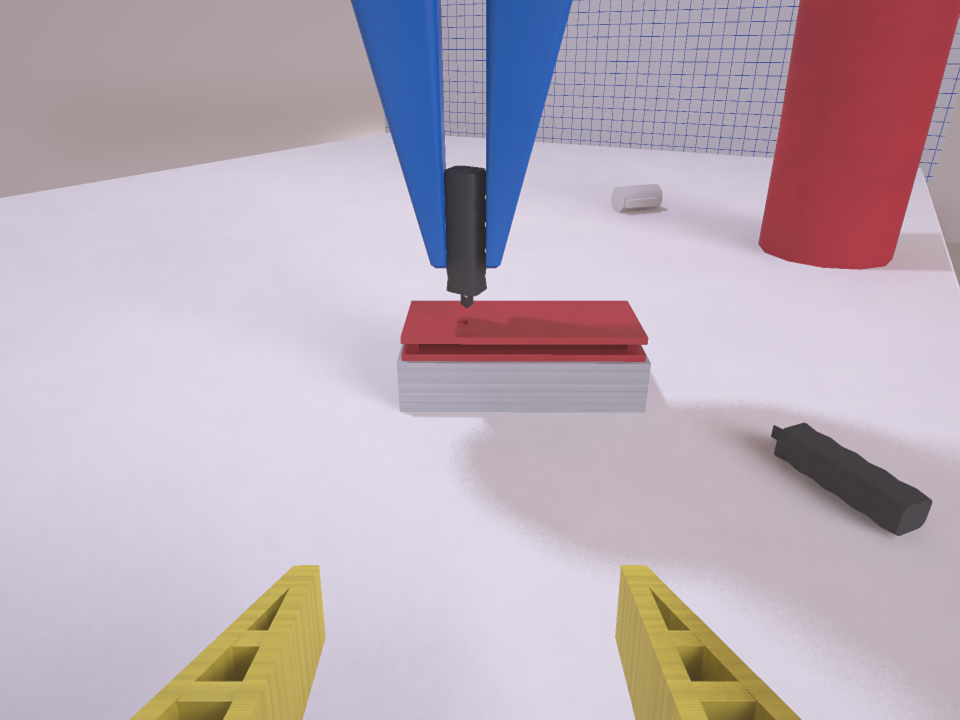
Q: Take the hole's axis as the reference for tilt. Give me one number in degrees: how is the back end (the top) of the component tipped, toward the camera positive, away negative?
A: +3°

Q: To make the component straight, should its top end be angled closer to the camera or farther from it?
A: It should be angled farther from the camera.

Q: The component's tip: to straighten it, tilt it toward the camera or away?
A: Toward, by 3°.

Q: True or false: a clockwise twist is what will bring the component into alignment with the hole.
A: False

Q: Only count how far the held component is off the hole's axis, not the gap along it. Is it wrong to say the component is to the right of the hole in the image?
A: No
